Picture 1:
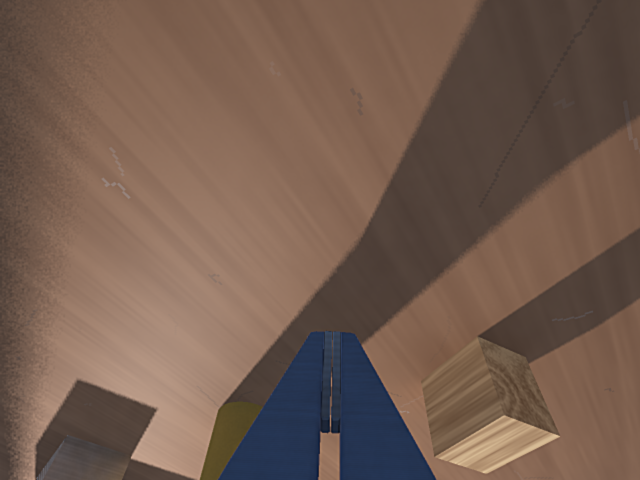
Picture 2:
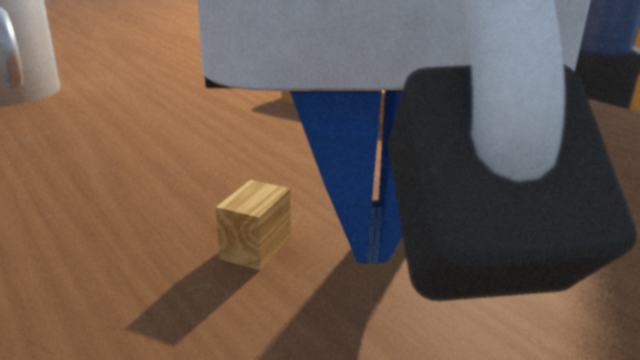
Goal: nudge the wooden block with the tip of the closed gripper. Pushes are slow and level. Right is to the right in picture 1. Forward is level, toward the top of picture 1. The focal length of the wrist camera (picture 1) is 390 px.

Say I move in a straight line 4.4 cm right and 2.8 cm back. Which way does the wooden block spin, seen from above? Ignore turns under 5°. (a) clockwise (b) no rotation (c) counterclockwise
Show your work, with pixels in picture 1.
The push goes from [332, 338] to [462, 398].
In picture 1, it goes mostly right.
The center of mass is at [481, 405]. Projected to the push's height, it's at [478, 393].
The push's line passes below the center of mass.
Pushing right, below the center of mass, turns it counterclockwise.
Answer: c
